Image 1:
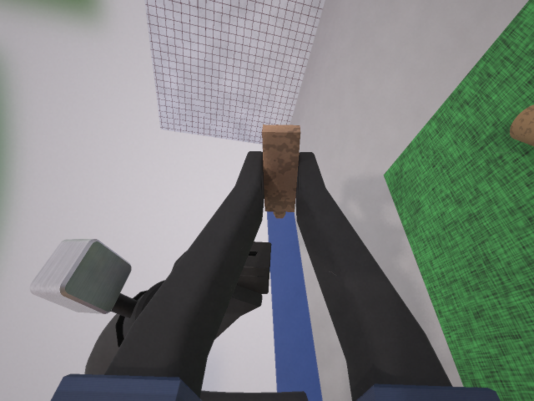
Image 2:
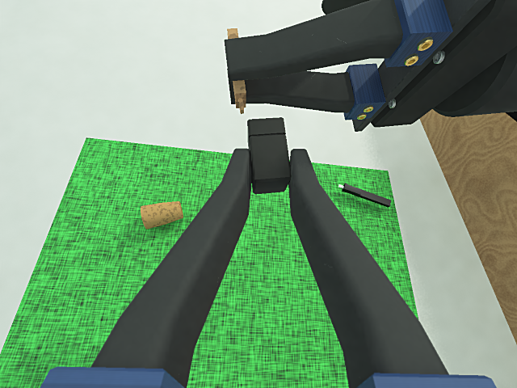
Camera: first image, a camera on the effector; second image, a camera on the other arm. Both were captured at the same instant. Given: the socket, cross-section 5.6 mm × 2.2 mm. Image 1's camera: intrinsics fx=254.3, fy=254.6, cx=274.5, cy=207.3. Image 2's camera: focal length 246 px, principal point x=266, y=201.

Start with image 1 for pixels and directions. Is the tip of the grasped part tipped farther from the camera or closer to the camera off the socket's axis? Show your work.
If it were straight, the grasped part would be seen about 42° from end-on
It's seen about 44° from end-on
Its rear end leans 44 - 42 = 2° farther from the camera, so its tip points closer to the camera
Answer: closer

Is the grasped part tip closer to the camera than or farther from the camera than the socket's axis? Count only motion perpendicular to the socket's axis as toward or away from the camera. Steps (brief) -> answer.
Image 1: tip at x=279, y=217, socket at x=251, y=253
Image 2: tip at x=242, y=111, socket at x=264, y=129
Let g be the gap along the axis, d the offset away from image 1's camera, and s the offset to the right in image 1
s ≈ 11.3 mm
In image 1 it looks 13.9 mm out along the axis: 0.56 g + 0.82 d - 0.08 s = 13.9
In image 2 it looks 8.8 mm out along the axis: 0.87 g + 0.08 d - 0.48 s = 8.8
Solving: g = 15.7 mm, d = 7.3 mm
Answer: farther

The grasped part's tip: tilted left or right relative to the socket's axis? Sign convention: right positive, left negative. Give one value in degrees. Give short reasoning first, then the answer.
Tip at x=279, y=217
30 mm back along its center line: x=280, y=152
If it were straight, that would be at x=285, y=154
The difference has a component of 4.3 px left
At about 3.09 px/mm, that's 4.3 / 3.09 = 1.4 mm
Its rear end leans asin(1.4 / 30) = 3° that way, so its tip points right
Answer: 3

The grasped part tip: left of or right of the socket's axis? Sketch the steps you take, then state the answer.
Tip at x=279, y=217, socket at x=251, y=253
Gap along the axis ≈ 15.7 mm
Pushed straight in, it lands at x=277, y=240
Its miss has a component of 25.8 px right
Scale that way ≈ 2.28 px/mm
Offset = 25.8 / 2.28 = 11.3 mm
Answer: right
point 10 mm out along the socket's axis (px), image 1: x=250, y=239
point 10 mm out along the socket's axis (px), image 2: x=261, y=107
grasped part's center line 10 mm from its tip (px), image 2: x=239, y=92
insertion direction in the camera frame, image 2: [0.11, 0.97, -0.23]
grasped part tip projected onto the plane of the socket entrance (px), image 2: x=245, y=143

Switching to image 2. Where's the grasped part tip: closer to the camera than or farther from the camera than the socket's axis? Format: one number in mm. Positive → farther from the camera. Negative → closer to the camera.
10.4

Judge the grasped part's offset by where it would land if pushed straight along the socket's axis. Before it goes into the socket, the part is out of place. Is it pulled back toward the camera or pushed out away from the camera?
Pushed out
